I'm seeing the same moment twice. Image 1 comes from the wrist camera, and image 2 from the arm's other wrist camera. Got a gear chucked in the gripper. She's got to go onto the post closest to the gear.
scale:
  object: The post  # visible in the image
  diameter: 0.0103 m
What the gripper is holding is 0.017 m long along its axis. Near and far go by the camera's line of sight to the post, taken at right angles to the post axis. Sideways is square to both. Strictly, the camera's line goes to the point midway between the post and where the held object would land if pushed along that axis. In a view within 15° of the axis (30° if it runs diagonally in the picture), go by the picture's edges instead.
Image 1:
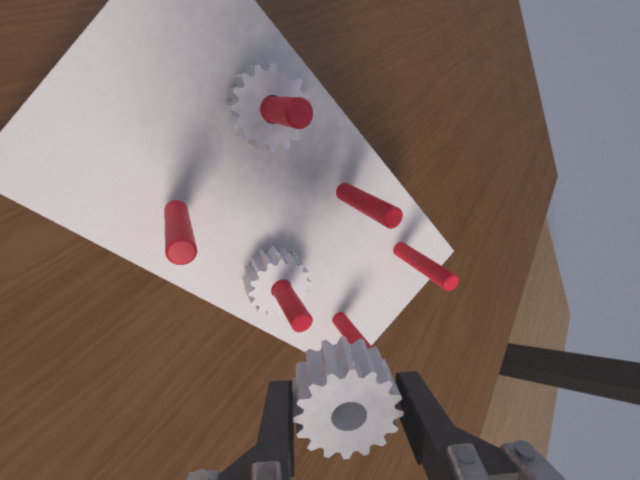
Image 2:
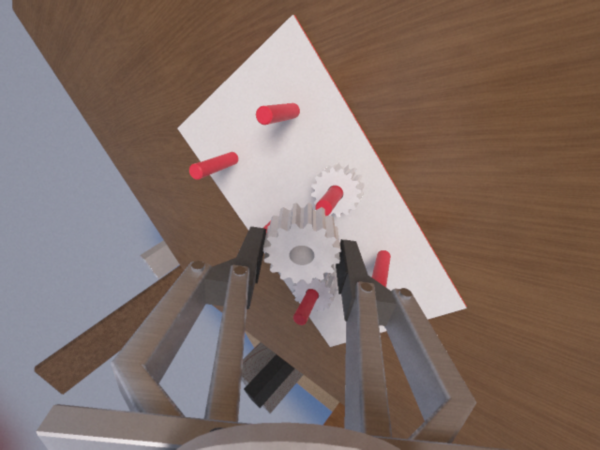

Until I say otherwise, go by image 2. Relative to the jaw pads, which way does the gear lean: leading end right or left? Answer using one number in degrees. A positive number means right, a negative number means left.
0

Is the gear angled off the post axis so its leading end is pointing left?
yes

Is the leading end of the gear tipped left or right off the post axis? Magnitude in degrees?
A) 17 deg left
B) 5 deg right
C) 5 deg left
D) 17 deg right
A

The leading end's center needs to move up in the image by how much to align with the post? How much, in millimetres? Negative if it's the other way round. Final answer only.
1

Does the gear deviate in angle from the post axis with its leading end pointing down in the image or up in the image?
up

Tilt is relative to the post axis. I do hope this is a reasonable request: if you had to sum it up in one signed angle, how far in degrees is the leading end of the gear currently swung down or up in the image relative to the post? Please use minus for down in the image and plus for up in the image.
+10°

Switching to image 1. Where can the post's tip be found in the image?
(303, 324)

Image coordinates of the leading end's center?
(340, 378)

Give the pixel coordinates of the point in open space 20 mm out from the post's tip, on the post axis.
(321, 353)

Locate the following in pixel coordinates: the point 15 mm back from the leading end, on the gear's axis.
(347, 410)

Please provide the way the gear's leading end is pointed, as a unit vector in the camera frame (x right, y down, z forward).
[-0.09, -0.29, 0.95]

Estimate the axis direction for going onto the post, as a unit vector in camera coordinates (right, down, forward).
[-0.41, -0.38, 0.83]

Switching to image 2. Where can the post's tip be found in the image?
(323, 208)

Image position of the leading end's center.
(302, 233)

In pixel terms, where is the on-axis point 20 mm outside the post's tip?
(313, 221)

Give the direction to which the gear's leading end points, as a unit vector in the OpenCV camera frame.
[0.03, -0.55, 0.83]

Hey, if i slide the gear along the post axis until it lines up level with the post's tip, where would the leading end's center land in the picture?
(321, 209)

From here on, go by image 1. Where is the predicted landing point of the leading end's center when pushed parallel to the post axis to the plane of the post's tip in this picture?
(305, 322)

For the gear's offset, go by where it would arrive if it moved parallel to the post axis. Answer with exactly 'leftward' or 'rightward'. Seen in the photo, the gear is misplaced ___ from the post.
rightward
